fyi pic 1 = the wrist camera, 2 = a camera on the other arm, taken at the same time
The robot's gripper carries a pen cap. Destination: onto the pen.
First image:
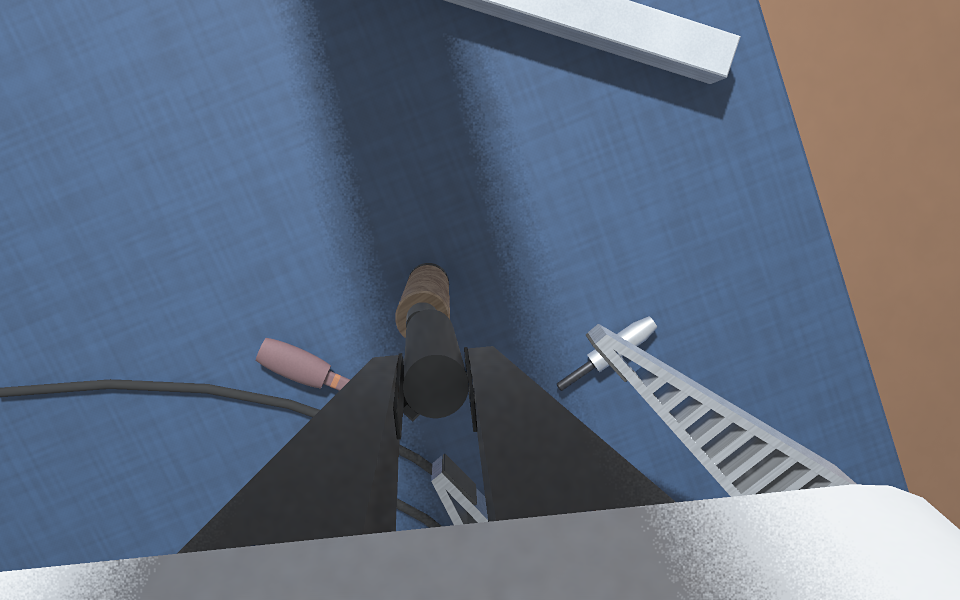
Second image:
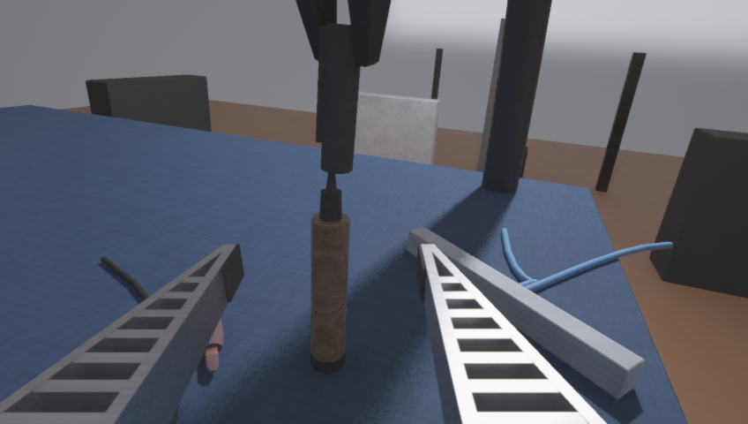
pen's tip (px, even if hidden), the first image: [420, 331]
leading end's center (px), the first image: [429, 332]
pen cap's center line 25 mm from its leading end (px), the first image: [432, 353]
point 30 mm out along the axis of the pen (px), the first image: [416, 357]
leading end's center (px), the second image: [336, 169]
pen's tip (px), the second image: [331, 172]
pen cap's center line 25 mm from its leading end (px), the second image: [340, 106]
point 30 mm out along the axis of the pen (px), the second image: [333, 98]
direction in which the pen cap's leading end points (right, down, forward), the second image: [-0.09, 0.91, 0.40]
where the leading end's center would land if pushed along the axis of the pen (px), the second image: [336, 174]
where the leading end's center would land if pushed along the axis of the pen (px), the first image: [430, 330]

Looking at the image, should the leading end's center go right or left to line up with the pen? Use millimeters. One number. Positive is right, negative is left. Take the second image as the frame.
-2

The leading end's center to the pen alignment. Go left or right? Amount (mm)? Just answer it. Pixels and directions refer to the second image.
2 mm left

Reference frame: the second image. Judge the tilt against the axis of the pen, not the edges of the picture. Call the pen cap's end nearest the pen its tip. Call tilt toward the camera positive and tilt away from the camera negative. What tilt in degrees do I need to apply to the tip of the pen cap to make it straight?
+2°

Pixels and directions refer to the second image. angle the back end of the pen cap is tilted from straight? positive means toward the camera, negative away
+2°

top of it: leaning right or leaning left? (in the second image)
right

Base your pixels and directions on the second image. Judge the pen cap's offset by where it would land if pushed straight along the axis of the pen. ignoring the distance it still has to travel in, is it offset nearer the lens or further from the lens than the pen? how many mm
nearer the lens, 2 mm

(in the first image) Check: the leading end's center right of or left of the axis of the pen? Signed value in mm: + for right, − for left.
3

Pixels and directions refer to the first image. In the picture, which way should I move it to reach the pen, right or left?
left
